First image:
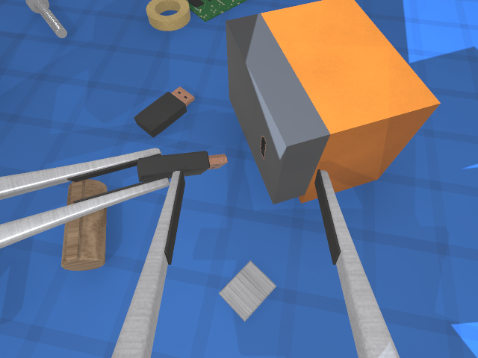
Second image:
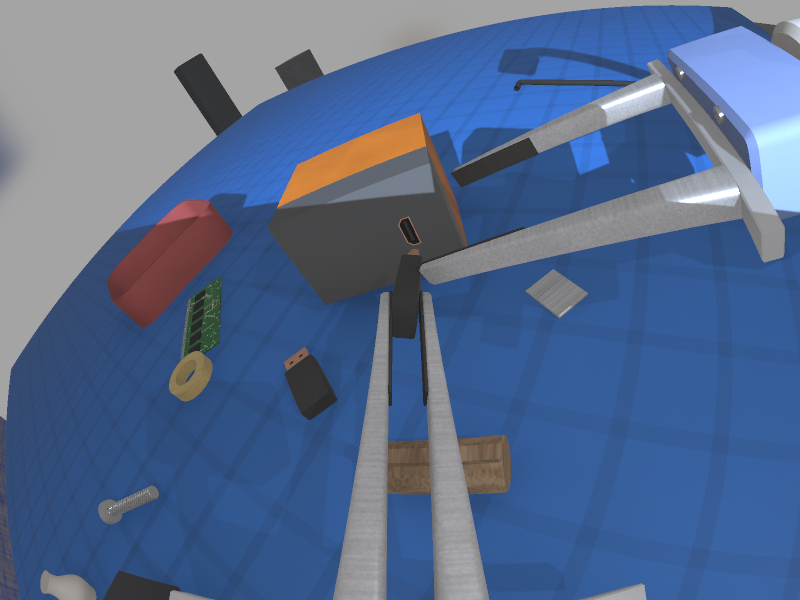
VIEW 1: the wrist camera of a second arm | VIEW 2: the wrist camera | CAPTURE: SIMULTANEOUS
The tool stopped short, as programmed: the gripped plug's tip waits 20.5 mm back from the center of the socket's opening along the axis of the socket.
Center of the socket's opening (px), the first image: [263, 146]
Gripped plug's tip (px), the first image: [222, 160]
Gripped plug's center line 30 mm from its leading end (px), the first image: [158, 168]
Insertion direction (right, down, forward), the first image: [0.95, -0.28, 0.15]
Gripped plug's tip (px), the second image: [412, 264]
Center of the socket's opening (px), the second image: [409, 232]
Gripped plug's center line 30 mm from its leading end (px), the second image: [406, 303]
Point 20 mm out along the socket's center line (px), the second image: [410, 260]
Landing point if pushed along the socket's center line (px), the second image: [411, 235]
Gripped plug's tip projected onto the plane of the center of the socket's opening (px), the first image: [263, 149]
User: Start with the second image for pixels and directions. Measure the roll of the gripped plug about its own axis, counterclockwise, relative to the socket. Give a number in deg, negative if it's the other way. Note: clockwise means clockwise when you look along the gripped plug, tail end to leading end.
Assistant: -22.9
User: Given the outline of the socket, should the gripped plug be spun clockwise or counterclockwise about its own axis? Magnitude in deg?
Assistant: Counterclockwise, 22.9°
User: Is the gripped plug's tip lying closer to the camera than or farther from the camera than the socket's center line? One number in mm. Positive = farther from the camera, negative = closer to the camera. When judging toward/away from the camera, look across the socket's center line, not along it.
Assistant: 1.7
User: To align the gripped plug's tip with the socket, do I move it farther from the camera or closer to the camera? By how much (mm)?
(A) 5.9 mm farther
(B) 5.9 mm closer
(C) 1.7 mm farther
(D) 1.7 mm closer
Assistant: D
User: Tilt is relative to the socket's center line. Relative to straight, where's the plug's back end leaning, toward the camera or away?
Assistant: It's leaning toward the camera.
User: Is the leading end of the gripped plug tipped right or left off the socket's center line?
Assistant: Right
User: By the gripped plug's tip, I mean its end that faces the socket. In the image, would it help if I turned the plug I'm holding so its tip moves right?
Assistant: No
